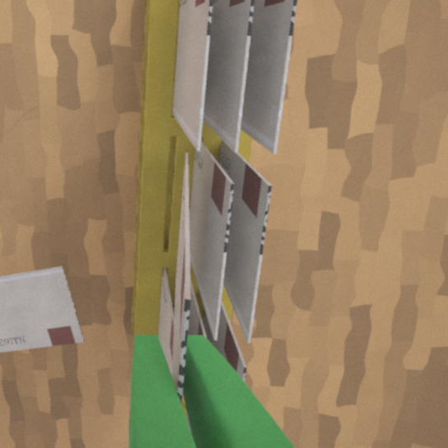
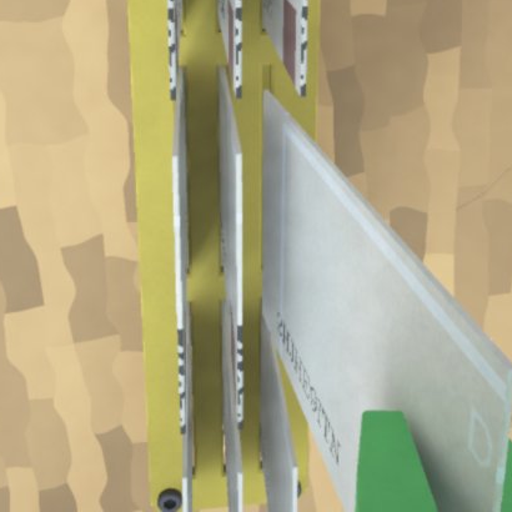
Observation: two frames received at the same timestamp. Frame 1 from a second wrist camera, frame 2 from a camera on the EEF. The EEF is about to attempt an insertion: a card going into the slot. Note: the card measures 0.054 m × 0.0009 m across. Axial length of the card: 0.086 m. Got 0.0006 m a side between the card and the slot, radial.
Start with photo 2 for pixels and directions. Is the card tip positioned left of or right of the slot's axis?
left
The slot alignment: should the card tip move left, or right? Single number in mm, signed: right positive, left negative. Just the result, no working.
2.3
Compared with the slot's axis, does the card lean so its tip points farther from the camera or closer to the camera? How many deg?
2° closer
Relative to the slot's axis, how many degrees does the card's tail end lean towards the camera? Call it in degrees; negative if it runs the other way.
-2
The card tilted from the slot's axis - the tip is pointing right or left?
left
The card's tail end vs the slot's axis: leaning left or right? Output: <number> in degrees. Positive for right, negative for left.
8
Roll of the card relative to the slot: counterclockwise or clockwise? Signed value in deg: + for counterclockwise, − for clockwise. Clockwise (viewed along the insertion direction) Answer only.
0
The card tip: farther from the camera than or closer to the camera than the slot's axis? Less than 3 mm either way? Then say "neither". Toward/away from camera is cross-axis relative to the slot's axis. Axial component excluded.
neither
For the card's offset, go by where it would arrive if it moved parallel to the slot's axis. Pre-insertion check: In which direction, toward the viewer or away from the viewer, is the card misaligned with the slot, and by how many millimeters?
Toward the viewer, 1.2 mm
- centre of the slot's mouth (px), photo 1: (169, 197)
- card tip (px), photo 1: (181, 218)
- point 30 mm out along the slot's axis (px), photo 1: (179, 230)
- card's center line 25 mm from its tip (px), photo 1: (180, 251)
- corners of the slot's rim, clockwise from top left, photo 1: (171, 137), (176, 137), (168, 252), (163, 252)
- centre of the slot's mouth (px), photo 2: (266, 172)
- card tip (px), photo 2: (264, 206)
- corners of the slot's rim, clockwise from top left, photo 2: (262, 66), (271, 66), (269, 270), (261, 270)
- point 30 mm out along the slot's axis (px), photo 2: (282, 233)
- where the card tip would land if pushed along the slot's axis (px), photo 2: (256, 170)
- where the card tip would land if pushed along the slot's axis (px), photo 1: (175, 198)
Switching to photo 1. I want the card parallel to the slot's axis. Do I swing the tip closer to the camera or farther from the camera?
closer
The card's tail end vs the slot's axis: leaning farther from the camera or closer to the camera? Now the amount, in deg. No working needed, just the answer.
3° closer
